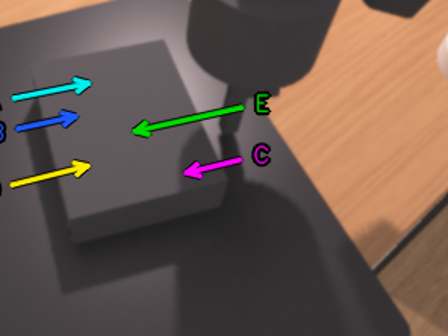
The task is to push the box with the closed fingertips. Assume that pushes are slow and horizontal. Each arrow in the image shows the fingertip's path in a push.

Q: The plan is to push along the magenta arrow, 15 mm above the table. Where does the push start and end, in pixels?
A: From [240, 159] to [186, 172]

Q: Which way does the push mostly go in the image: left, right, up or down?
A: left

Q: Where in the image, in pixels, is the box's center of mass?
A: [122, 133]

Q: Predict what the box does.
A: It slides, and turns clockwise by about 10° (seen from above).
